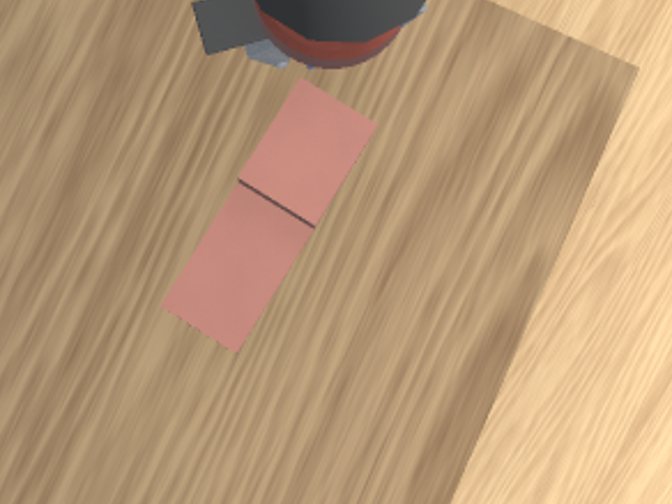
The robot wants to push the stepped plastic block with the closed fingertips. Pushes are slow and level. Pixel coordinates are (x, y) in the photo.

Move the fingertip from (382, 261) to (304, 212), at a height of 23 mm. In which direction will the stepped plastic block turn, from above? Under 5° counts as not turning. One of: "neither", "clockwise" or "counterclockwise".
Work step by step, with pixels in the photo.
In the photo, it goes mostly left.
The center of mass is at (280, 198).
The push's line passes through the center of mass.
Pushing left, through the center of mass, slides it with almost no turn.
Answer: neither
